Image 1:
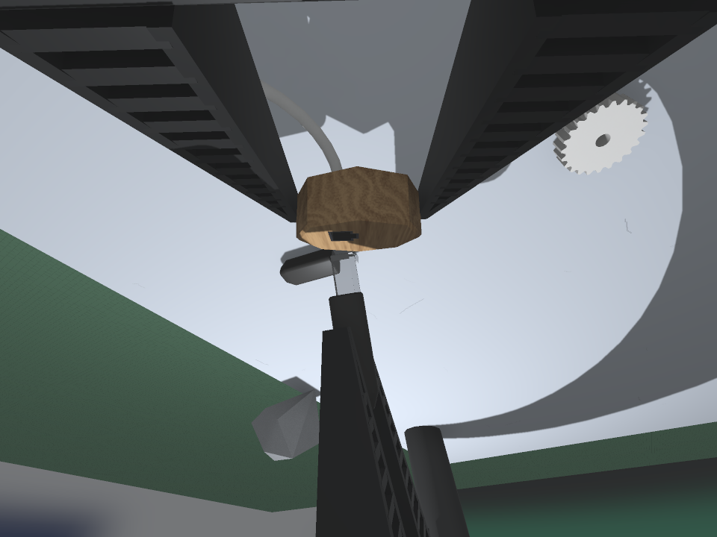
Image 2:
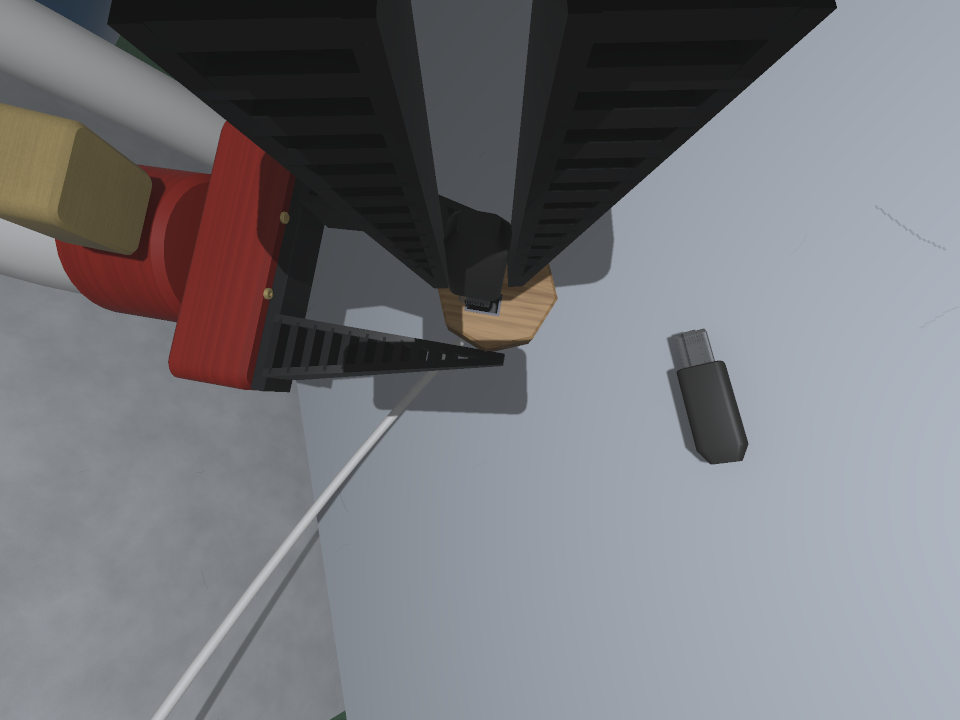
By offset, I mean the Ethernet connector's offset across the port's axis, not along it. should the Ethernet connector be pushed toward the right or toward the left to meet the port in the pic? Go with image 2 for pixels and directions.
toward the right

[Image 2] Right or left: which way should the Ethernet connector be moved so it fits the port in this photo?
right

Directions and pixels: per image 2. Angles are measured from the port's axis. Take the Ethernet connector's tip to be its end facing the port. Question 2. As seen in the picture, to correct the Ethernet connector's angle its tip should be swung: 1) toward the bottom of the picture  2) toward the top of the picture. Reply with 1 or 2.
2
